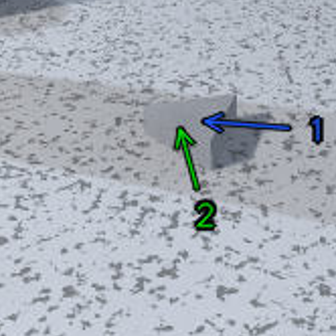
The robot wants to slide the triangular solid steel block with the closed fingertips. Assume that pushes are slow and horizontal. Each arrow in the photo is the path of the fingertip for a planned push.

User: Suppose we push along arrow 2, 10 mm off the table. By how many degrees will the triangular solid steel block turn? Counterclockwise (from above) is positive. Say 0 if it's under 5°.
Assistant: 0
